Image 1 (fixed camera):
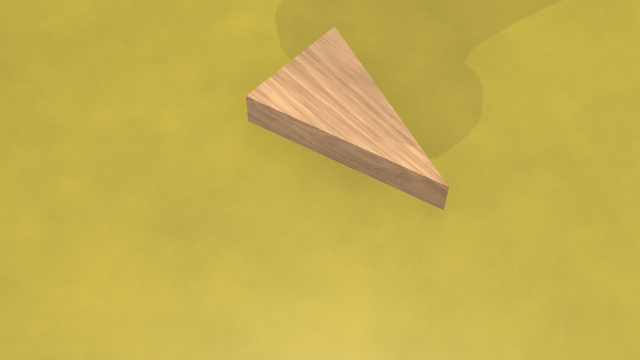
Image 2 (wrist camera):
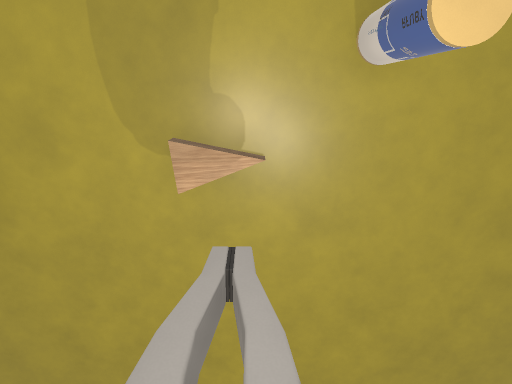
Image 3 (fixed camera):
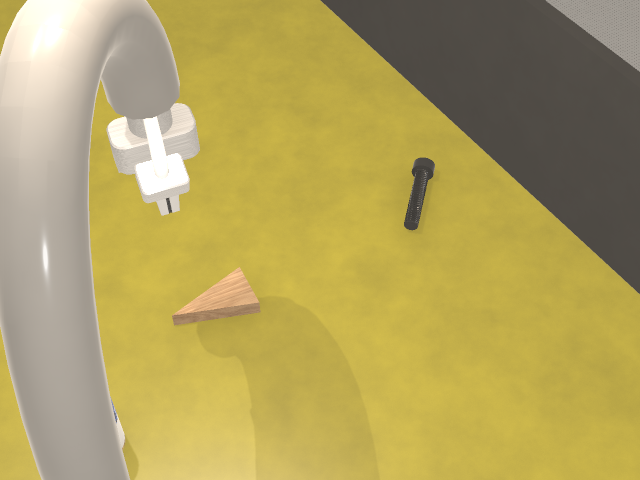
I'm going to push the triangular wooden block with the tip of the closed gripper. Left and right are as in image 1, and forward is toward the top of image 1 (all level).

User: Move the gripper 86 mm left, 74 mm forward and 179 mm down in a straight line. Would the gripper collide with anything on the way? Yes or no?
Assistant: No
